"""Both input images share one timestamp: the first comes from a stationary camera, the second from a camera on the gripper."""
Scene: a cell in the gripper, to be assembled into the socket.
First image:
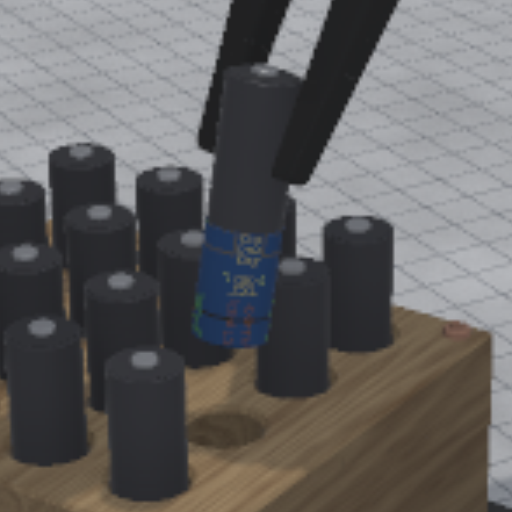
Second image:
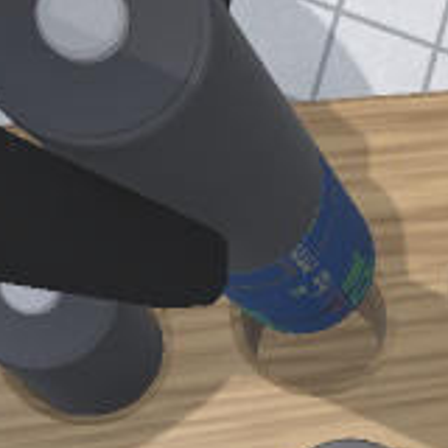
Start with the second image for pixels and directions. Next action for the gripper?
Swing the cell's top 11° right, pivoting on its leading end. Shift the cell 1 mm right and 1 mm down in the image. Then push it straight in.
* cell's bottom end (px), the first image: x=229, y=336
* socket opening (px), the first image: x=223, y=425
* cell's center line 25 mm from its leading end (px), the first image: x=246, y=207
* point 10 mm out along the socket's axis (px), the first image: x=222, y=379
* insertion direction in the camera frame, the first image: [0.01, 0.88, 0.47]
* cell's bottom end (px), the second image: x=299, y=258
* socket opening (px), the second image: x=314, y=314
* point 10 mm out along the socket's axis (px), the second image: x=311, y=293
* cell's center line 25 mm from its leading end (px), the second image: x=218, y=168
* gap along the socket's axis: 19 mm
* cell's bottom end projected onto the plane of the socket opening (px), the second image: x=306, y=303
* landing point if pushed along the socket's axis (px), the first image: x=231, y=426
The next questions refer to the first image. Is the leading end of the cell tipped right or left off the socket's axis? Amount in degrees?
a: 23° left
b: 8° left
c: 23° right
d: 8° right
b
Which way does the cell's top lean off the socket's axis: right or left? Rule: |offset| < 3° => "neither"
right
